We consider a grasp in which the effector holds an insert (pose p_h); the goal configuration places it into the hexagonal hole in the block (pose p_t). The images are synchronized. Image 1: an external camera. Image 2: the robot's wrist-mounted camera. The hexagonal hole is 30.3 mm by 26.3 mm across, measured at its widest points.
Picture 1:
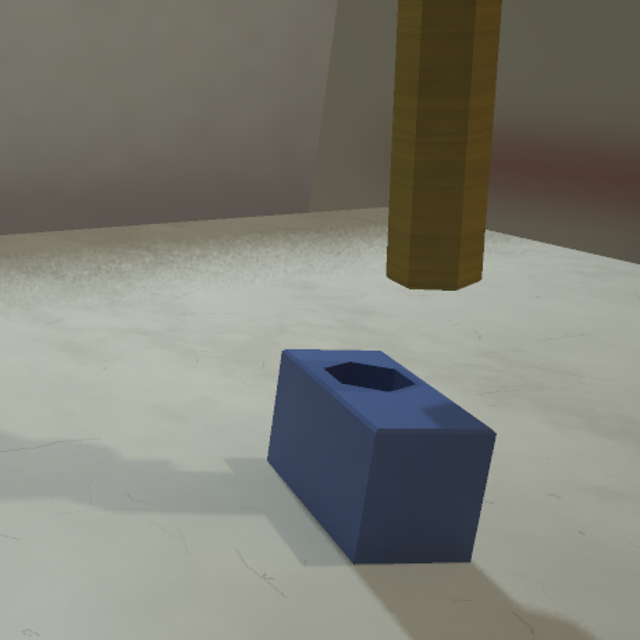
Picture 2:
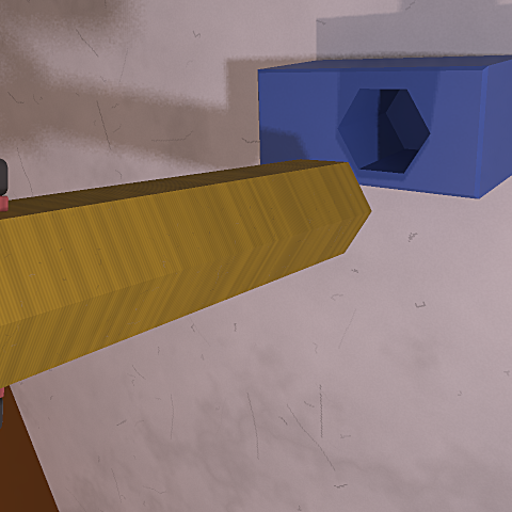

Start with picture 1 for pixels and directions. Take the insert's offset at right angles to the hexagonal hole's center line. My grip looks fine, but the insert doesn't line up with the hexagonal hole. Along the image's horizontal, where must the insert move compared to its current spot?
To the left of it.
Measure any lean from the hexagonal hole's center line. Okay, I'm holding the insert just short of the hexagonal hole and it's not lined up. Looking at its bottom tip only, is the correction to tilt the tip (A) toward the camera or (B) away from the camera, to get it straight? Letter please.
A
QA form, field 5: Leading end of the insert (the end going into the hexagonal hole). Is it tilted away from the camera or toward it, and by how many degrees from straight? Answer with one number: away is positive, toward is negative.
3°
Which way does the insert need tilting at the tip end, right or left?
Left
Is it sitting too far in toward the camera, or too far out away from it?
Too far out away from it
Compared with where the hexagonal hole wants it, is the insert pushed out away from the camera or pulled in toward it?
Pushed out
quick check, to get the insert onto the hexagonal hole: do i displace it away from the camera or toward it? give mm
toward the camera, 6.4 mm
